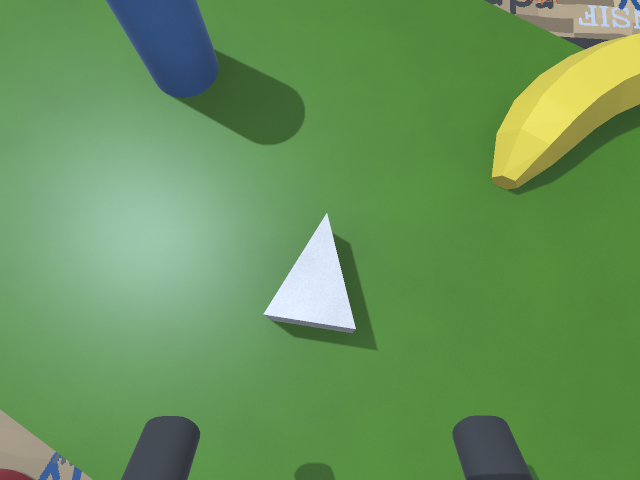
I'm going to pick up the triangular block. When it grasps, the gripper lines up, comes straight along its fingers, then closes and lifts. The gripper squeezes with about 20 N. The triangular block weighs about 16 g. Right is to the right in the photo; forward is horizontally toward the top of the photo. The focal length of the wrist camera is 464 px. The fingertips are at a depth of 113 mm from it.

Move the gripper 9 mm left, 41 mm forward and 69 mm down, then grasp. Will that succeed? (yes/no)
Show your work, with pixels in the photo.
Open fingertips: (229, 300) and (378, 299)
Their height above the table: 6 mm
Way in: clear.
The fingers overlap it by 22 mm from their tips.
Width at the pads: 33 mm
Once gripped, the pads press on it head-on.
Weight: about 16 g
Center of mass: (316, 288)
The pads can hold that.
Answer: yes

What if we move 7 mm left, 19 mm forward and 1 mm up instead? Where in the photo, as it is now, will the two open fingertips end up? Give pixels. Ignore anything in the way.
(178, 349) and (419, 349)

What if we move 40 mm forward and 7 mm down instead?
(218, 274) and (435, 273)

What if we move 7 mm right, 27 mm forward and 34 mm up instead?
(201, 300) and (526, 299)

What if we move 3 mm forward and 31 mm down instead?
(227, 405) and (424, 405)

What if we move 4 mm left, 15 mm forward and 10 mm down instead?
(200, 365) and (424, 364)

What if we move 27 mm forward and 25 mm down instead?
(227, 327) and (423, 326)
